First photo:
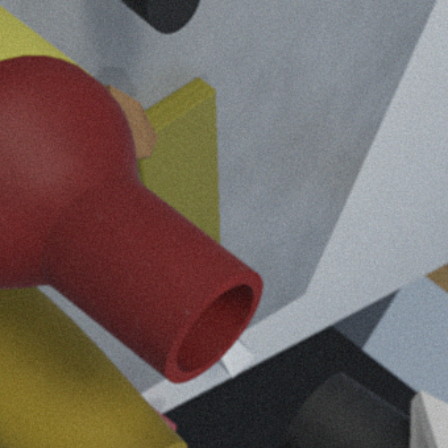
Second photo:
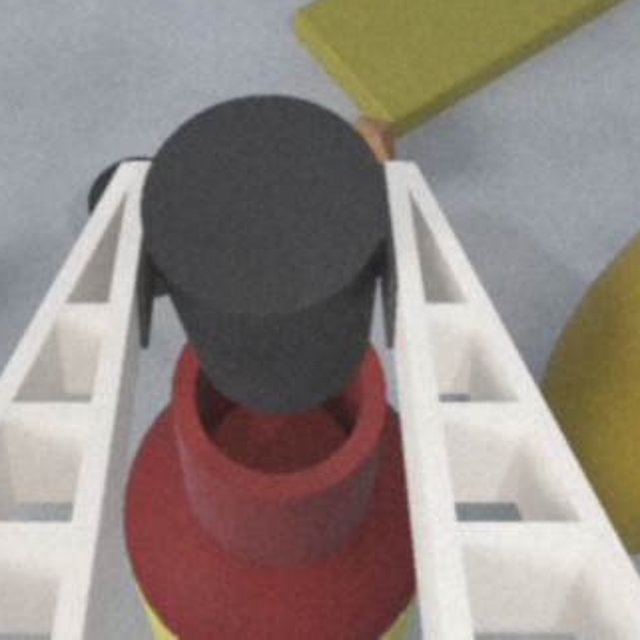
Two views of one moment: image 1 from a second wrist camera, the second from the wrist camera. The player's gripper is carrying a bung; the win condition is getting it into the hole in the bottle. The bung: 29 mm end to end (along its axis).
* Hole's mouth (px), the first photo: [216, 329]
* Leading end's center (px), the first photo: [312, 415]
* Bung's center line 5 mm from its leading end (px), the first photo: [333, 430]
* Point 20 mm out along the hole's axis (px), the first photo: [297, 392]
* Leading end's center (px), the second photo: [280, 324]
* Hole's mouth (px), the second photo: [278, 390]
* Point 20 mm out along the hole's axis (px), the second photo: [278, 323]
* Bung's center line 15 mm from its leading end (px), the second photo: [272, 265]
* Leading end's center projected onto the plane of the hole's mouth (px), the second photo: [280, 409]
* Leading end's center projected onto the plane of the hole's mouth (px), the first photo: [208, 332]

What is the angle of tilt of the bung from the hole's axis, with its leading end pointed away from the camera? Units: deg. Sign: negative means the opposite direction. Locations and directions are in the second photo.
2

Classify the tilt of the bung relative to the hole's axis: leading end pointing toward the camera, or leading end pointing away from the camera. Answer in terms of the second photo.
Away

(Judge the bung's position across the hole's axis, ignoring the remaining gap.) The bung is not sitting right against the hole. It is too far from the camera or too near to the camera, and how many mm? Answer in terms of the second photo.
Too near to the camera, by 2 mm.

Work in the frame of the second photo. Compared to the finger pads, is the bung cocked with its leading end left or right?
Right

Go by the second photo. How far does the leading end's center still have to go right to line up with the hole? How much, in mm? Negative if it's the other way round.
0

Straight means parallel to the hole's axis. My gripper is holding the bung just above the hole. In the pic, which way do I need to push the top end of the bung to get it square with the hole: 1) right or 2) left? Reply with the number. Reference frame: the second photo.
1

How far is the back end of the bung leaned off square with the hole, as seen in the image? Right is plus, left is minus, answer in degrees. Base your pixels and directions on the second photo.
-3°

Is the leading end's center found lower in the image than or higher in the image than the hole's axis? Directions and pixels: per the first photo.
Lower

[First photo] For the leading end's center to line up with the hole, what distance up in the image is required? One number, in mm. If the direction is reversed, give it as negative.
2
